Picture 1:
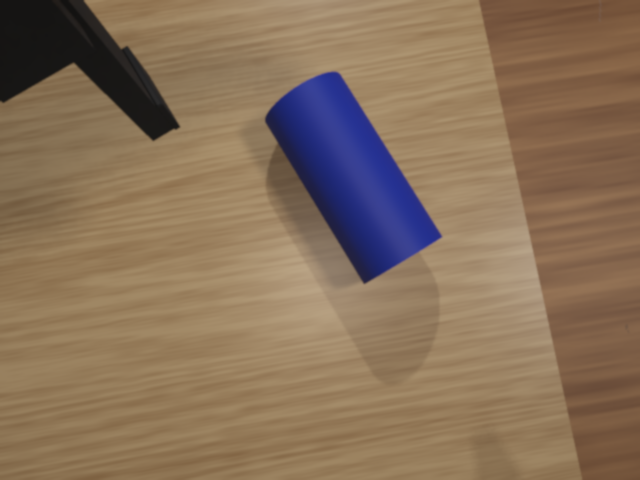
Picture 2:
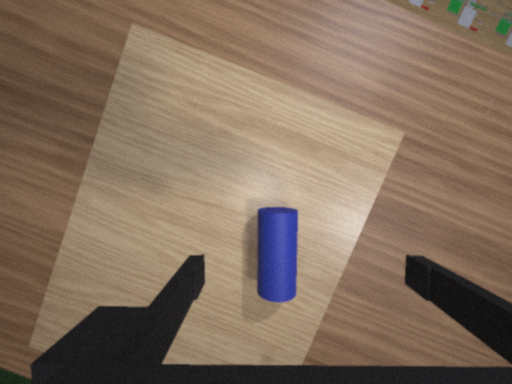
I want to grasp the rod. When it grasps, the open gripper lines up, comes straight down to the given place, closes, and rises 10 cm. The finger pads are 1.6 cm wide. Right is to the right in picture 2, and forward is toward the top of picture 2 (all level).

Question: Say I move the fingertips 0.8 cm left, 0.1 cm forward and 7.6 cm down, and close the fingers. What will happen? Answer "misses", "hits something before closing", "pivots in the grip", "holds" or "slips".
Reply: misses

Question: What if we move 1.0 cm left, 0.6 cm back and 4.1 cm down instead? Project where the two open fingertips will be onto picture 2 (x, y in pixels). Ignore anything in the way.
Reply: (203, 252) and (354, 253)

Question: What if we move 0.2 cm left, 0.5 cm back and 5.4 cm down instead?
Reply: (217, 246) and (358, 246)

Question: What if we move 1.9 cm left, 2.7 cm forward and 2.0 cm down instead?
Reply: (180, 212) and (356, 212)

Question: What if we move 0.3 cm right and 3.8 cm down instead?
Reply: (220, 246) and (375, 246)

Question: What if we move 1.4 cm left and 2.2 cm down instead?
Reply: (190, 254) and (361, 254)

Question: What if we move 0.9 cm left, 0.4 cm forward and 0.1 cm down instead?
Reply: (188, 260) and (387, 260)

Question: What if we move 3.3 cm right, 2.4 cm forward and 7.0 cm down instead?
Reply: (264, 205) and (396, 204)

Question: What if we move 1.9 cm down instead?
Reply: (211, 256) and (386, 256)
